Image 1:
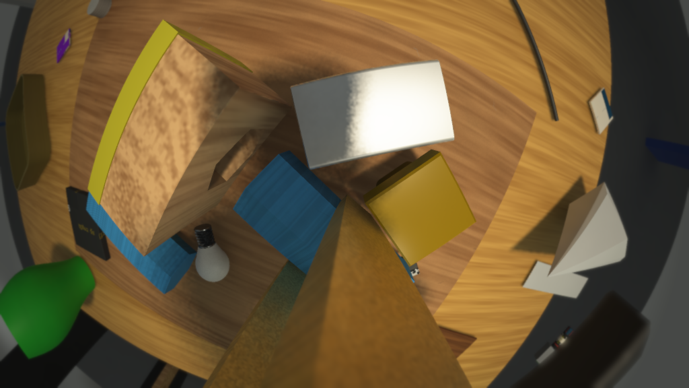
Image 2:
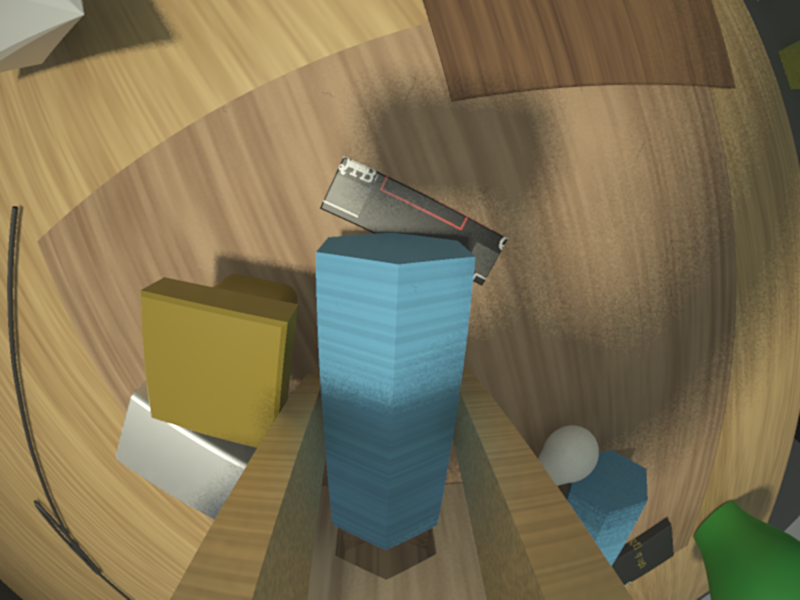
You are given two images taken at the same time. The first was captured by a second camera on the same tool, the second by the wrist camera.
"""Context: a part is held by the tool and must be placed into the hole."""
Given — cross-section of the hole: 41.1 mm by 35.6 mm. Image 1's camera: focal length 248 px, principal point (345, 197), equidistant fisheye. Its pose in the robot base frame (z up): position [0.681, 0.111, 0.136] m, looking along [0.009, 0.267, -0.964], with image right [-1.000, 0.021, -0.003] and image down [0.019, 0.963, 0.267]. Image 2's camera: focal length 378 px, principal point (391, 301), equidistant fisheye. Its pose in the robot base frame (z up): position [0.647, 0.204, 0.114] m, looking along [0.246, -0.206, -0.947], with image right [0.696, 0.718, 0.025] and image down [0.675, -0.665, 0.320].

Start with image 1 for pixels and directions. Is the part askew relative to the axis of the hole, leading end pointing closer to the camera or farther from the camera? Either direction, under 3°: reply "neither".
neither

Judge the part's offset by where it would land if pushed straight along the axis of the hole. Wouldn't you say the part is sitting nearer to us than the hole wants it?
No

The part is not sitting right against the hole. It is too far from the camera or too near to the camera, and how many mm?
Too far from the camera, by 2.2 mm.

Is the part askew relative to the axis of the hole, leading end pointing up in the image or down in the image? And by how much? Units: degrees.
2° up

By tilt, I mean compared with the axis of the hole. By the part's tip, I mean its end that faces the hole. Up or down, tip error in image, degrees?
Up 2°

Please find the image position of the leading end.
(261, 178)

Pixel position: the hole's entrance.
(236, 158)

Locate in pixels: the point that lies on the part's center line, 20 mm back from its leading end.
(291, 207)

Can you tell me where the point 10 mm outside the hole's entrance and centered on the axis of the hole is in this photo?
(251, 171)

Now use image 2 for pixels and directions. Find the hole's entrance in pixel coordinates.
(385, 534)

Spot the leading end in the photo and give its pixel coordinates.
(384, 504)

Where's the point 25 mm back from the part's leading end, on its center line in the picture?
(386, 452)

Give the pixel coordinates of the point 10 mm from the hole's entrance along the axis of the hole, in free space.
(385, 518)

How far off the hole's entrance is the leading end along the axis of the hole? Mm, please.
15.3 mm

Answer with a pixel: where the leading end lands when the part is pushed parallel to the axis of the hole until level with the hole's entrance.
(385, 529)

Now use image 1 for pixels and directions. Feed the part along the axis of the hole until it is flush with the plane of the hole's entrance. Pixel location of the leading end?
(238, 157)
